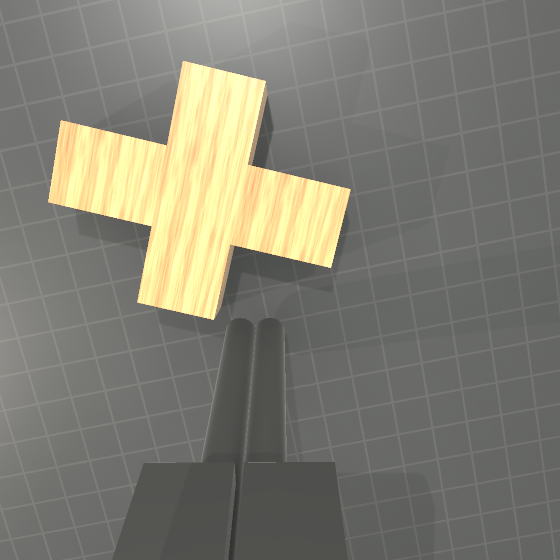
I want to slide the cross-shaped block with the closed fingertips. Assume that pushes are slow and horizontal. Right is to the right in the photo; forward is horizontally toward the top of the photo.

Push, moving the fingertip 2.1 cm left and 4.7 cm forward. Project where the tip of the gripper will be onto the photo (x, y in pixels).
[198, 219]

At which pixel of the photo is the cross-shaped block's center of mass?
[203, 196]

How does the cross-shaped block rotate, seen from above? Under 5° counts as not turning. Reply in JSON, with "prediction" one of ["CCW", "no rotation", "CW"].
{"prediction": "CW"}

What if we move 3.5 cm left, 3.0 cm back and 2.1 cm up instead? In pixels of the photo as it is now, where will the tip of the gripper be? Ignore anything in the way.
[154, 442]
